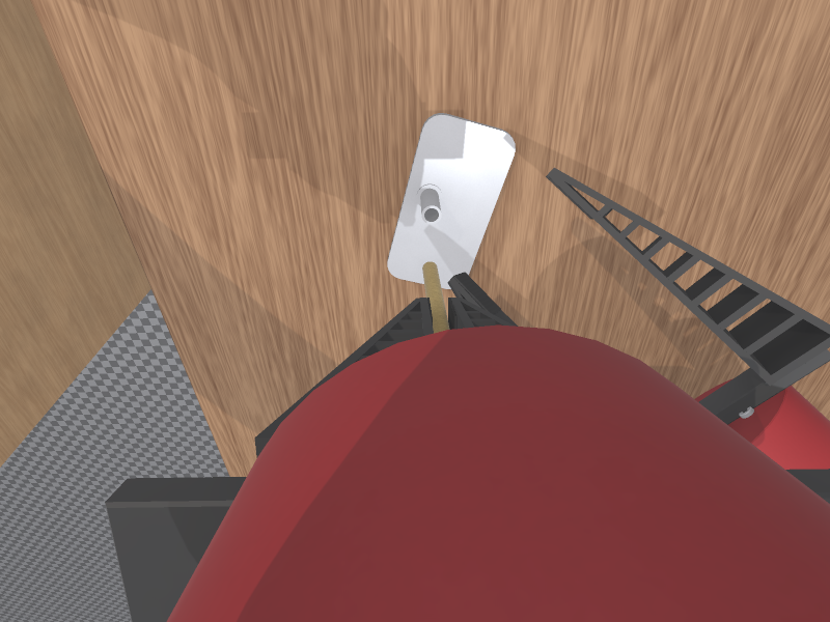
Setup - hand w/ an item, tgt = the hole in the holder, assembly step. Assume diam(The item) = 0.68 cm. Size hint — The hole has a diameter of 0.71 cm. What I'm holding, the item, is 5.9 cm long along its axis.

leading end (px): (429, 268)
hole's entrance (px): (431, 215)
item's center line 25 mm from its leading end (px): (434, 294)
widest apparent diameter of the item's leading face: 15 px
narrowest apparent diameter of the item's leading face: 13 px
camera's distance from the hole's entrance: 23.4 cm
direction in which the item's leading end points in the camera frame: [-0.04, -0.51, 0.86]
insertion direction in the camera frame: [-0.02, -0.57, 0.82]
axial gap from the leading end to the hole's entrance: 29.9 mm
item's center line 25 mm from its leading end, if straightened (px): (432, 298)
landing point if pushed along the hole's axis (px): (427, 239)
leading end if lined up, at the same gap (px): (434, 242)
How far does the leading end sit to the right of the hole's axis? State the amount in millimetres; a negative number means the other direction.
-3.4
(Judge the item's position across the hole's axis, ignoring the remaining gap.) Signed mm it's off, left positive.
3.4 mm
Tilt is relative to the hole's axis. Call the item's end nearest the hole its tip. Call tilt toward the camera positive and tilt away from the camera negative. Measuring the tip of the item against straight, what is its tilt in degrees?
-4°
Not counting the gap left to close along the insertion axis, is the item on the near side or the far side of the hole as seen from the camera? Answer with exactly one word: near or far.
far
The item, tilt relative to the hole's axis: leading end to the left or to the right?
left
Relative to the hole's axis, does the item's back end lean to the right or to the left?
right
